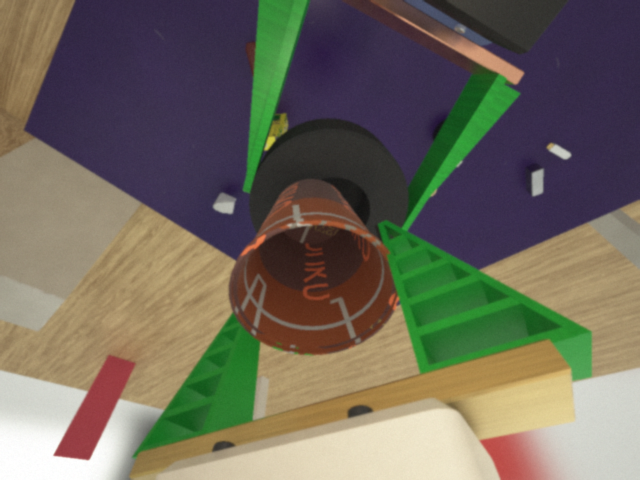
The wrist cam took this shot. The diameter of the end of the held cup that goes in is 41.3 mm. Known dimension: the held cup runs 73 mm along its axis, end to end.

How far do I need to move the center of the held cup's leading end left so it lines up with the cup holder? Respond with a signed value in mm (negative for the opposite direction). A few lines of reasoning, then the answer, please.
Tip at (310,213), cup holder at (332,213)
Gap along the axis ≈ 6.2 mm
Pushed straight in, it lands at (310,208)
Its miss has a component of 21.5 px left
Scale that way ≈ 1.66 px/mm
Offset = 21.5 / 1.66 = 13.0 mm
Answer: -13.0
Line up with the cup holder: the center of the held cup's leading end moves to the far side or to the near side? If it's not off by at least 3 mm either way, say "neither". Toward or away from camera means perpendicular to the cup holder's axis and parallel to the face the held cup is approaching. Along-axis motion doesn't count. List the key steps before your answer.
Tip at (310,213), cup holder at (332,213)
Gap along the axis ≈ 6.2 mm
Pushed straight in, it lands at (310,208)
Its miss has a component of 6.1 px to the near side
Scale that way ≈ 1.48 px/mm
Offset = 6.1 / 1.48 = 4.1 mm
Answer: Far side
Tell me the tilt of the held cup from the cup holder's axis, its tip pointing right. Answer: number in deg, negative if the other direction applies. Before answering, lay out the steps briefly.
Tip at (310,213)
50 mm back along its center line: (313,261)
If it were straight, that would be at (311,268)
The difference has a component of 3.3 px right
At about 2.34 px/mm, that's 3.3 / 2.34 = 1.4 mm
Its tail end leans asin(1.4 / 50) = 2° that way, so its tip points left
Answer: -2
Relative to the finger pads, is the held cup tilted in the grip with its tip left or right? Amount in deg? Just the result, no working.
6 degrees left
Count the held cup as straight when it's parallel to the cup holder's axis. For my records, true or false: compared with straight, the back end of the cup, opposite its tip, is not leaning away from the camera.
True
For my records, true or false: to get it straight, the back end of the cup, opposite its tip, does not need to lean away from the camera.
False
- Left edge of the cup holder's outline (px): (295,216)
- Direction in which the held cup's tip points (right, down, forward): [-0.05, -0.49, 0.87]
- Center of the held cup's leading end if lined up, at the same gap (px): (333,218)
